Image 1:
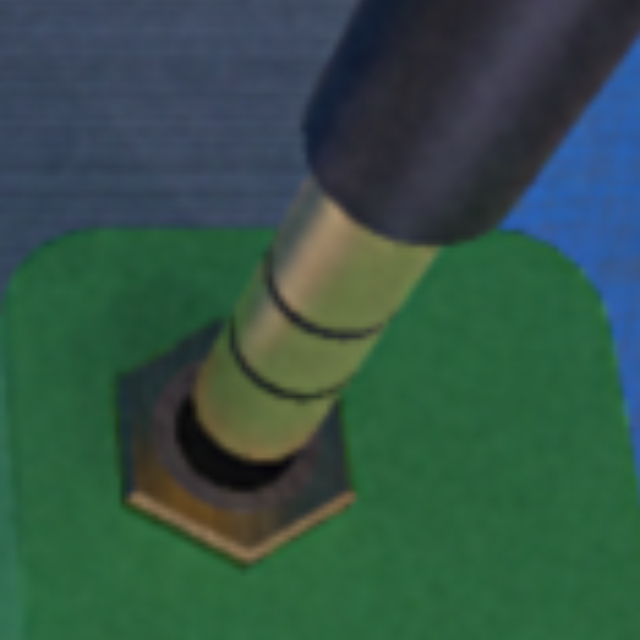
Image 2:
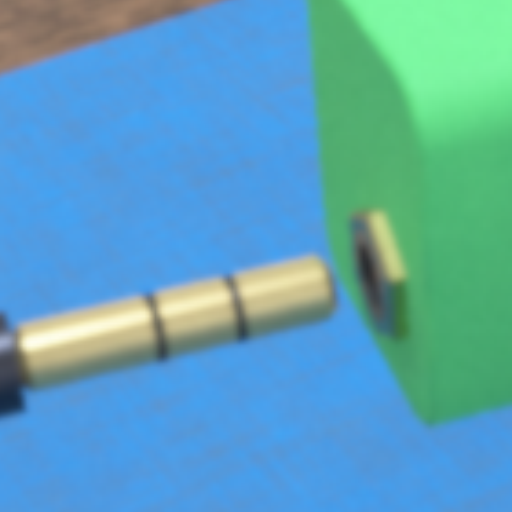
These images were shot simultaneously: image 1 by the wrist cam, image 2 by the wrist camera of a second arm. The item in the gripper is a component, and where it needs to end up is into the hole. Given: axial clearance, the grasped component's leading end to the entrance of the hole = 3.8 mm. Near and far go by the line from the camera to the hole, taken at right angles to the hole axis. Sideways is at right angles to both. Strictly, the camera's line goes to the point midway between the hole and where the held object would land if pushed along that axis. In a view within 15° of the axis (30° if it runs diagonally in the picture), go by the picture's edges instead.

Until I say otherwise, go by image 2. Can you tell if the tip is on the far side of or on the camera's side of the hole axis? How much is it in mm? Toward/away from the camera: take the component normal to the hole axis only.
0.0 mm
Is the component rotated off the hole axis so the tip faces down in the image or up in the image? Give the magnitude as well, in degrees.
0.0°
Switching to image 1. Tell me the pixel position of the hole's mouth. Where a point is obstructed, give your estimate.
(236, 433)
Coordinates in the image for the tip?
(252, 406)
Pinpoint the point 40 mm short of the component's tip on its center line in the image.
(490, 23)
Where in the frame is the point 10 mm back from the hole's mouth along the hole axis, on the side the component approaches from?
(281, 361)
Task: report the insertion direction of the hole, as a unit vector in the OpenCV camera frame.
[-0.04, 0.44, 0.90]
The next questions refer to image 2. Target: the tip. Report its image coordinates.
(331, 285)
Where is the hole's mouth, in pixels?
(369, 276)
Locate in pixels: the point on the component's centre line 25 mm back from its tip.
(69, 348)
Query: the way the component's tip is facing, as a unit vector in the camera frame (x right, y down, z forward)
[0.95, -0.21, 0.21]
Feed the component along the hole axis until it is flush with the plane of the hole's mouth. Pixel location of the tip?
(369, 276)
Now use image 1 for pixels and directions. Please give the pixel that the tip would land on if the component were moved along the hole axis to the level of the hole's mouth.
(236, 433)
